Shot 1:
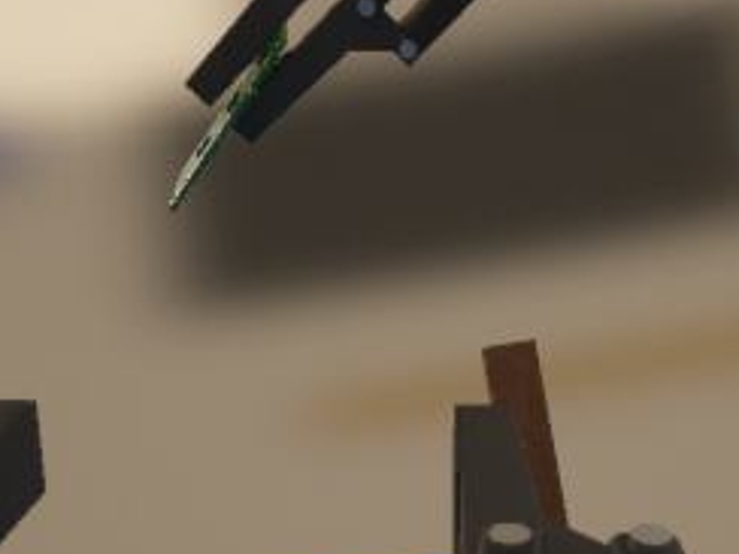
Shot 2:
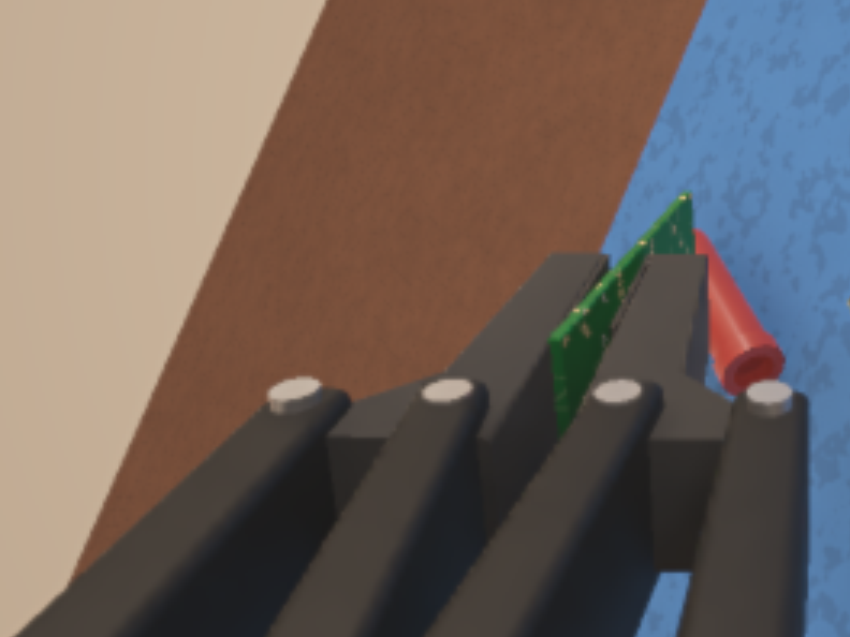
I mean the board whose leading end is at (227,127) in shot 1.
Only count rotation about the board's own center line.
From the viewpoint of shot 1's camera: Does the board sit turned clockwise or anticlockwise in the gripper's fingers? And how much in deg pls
Anticlockwise, 9°

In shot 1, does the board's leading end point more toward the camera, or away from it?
Toward
